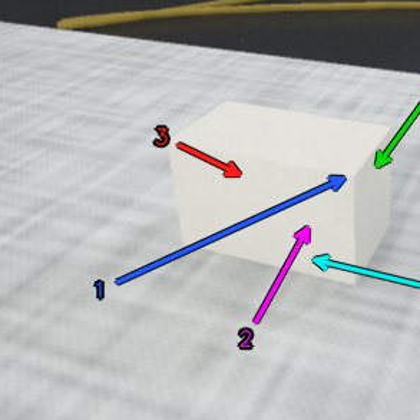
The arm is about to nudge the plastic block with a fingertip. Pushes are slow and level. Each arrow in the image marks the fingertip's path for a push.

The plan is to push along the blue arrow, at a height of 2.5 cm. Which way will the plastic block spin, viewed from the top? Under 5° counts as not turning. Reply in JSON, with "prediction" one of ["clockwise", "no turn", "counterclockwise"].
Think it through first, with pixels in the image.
The push goes from (117, 282) to (342, 178).
In the image, it goes mostly right.
The center of mass is at (286, 186). Projected to the push's height, it's at (283, 151).
The push's line passes below the center of mass.
Pushing right, below the center of mass, turns it counterclockwise.
Answer: {"prediction": "counterclockwise"}
